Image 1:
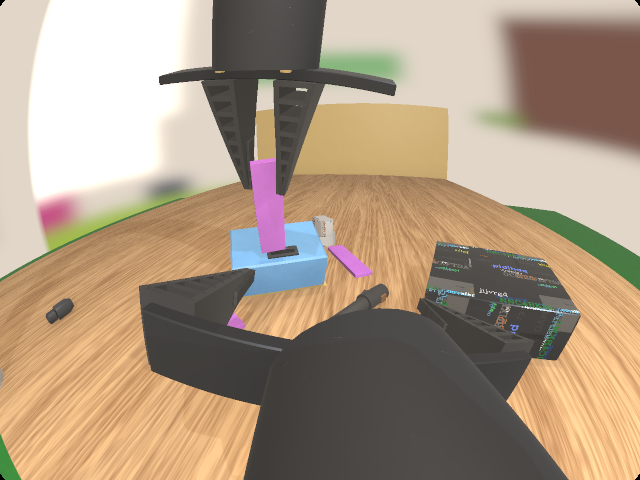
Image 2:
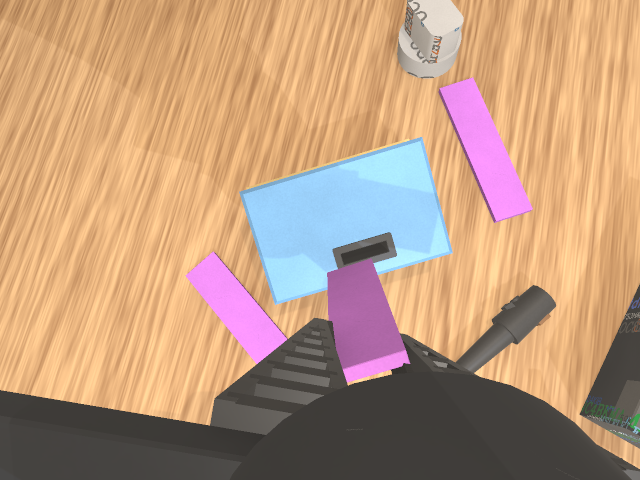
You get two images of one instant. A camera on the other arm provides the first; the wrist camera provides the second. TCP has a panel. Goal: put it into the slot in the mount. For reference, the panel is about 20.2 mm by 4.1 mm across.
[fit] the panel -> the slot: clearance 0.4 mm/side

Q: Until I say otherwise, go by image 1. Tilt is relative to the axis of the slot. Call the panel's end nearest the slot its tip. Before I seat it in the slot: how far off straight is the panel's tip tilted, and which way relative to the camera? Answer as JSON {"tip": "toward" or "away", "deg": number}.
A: {"tip": "away", "deg": 6.5}
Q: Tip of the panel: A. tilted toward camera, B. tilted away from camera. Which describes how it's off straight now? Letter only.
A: B
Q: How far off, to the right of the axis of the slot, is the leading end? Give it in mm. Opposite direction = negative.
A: -7.8
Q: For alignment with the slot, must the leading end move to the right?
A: yes
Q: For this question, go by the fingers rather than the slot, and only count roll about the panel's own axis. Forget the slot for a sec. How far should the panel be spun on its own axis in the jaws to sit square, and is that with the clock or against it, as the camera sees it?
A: 29.9 degrees with the clock
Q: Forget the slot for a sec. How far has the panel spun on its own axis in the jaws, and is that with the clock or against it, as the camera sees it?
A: 29.9 degrees against the clock
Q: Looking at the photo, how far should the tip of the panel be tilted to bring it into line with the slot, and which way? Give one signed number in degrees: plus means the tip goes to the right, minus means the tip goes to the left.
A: -1.5°
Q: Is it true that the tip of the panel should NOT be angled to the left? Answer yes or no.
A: no
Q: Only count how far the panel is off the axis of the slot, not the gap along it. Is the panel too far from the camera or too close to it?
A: Too close to the camera, by 5.1 mm.
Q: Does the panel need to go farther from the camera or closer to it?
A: Farther from the camera, by 5.1 mm.
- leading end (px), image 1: (273, 249)
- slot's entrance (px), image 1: (282, 251)
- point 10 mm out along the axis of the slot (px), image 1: (282, 242)
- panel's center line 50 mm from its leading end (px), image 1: (269, 203)
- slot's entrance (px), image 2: (364, 252)
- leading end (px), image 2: (350, 269)
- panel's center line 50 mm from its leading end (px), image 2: (359, 315)
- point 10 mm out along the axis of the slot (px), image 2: (367, 256)
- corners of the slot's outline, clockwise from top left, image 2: (340, 254), (385, 240), (388, 251), (344, 264)
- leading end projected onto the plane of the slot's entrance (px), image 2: (349, 266)
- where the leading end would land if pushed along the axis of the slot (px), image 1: (273, 255)
